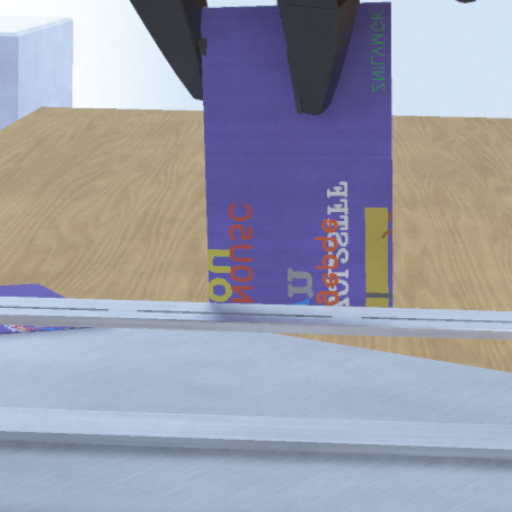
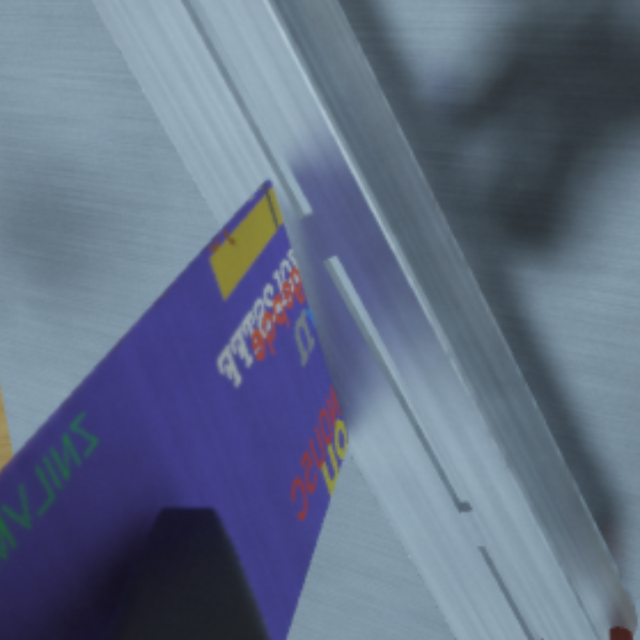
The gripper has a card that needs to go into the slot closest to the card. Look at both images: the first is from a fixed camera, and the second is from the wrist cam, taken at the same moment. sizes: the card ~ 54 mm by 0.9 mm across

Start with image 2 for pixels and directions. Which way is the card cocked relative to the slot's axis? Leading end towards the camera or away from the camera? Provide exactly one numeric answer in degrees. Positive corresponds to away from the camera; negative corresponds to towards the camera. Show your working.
Leading end at (311, 320)
30 mm back along its center line: (260, 422)
If it were straight, that would be at (251, 413)
The difference has a component of 4.3 px away from the camera
At about 5.24 px/mm, that's 4.3 / 5.24 = 0.8 mm
Its tail end leans asin(0.8 / 30) = 2° that way, so its leading end points towards the camera
=> -2

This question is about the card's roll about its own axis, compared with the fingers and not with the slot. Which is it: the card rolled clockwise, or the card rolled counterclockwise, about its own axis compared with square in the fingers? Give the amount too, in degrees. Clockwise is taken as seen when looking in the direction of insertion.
Counterclockwise, 19°

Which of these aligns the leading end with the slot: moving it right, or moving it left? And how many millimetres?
Right, 19.4 mm

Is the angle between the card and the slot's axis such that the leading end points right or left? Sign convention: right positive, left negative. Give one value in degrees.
-3

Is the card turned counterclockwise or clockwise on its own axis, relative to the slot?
Clockwise

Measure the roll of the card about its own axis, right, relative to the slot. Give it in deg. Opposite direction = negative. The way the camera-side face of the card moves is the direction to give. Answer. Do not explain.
+14

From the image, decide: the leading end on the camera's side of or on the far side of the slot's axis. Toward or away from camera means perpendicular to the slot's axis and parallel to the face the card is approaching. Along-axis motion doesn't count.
Camera's side

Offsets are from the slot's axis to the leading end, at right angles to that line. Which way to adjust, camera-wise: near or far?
Far.
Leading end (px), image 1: (299, 304)
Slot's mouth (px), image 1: (234, 313)
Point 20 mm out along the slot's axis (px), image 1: (236, 245)
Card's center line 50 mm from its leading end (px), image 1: (296, 133)
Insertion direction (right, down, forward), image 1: [-0.01, 0.98, 0.22]
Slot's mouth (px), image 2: (400, 390)
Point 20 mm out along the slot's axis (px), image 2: (378, 458)
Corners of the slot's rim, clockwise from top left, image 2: (322, 261), (336, 255), (473, 510), (459, 512)
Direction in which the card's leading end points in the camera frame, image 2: [0.39, -0.48, 0.78]
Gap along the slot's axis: 1.6 mm
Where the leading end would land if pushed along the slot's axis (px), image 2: (313, 316)
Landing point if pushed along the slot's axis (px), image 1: (299, 310)

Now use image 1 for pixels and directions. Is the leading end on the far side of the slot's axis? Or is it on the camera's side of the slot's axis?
Far side

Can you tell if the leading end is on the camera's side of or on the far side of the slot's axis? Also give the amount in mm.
Far side, 8.5 mm
